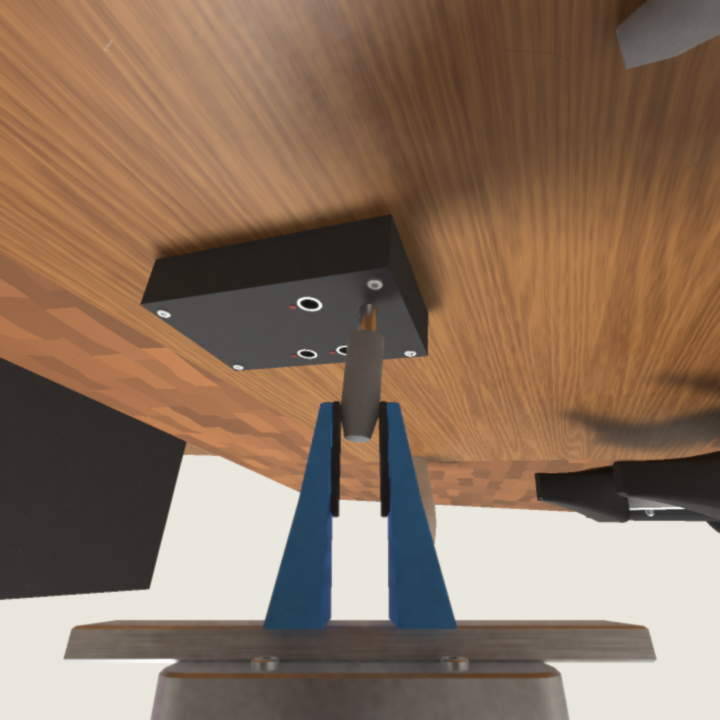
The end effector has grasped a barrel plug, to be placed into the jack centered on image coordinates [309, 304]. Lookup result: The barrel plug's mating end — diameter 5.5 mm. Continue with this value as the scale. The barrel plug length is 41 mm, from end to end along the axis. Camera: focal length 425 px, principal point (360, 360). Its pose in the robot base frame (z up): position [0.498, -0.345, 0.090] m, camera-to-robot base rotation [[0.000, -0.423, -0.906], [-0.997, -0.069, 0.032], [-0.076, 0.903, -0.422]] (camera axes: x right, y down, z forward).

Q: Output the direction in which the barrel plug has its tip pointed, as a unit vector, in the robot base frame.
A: [0.01, -0.01, -1.00]
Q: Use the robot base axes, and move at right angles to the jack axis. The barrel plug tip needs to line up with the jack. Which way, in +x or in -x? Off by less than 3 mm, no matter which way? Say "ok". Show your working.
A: Move right ≈ -18.2 mm, along [-0.11, -0.99, 0.00]
Move away from the camera ≈ 6.9 mm, along [-0.99, 0.11, 0.00]
x: -18.2 × -0.11 + 6.9 × -0.99 = -4.8 mm
Answer: -x
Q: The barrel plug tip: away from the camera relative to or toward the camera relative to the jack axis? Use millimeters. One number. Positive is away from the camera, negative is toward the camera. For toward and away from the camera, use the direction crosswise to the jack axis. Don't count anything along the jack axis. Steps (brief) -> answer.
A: Tip at (368, 306), jack at (309, 304)
Gap along the axis ≈ 2.5 mm
Pushed straight in, it lands at (369, 299)
Its miss has a component of 12.0 px toward the camera
Scale that way ≈ 1.75 px/mm
Offset = 12.0 / 1.75 = 6.9 mm
Answer: -6.9
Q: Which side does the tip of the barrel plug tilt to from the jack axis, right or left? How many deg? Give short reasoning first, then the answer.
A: Tip at (368, 306)
30 mm back along its center line: (360, 400)
If it were straight, that would be at (361, 400)
The difference has a component of 0.7 px left
At about 3.67 px/mm, that's 0.7 / 3.67 = 0.2 mm
Its rear end leans asin(0.2 / 30) = 0° that way
Answer: 0 degrees
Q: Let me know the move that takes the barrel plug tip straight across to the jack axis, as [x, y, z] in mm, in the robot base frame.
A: [-4.9, 18.8, 0.0]
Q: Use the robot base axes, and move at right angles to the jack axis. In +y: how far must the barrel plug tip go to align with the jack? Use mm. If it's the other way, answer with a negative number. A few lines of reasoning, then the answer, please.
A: Move right ≈ -18.2 mm, along [-0.11, -0.99, 0.00]
Move away from the camera ≈ 6.9 mm, along [-0.99, 0.11, 0.00]
y: -18.2 × -0.99 + 6.9 × 0.11 = 18.8 mm
Answer: 18.8
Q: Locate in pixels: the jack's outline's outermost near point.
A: (309, 298)
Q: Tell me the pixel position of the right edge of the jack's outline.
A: (319, 305)
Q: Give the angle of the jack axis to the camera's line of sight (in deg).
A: 58 degrees
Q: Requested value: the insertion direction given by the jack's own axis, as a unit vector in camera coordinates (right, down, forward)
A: [0.08, -0.90, 0.42]
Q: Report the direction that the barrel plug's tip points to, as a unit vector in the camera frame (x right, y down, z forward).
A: [0.08, -0.91, 0.42]
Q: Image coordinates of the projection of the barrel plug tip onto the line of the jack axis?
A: (308, 310)
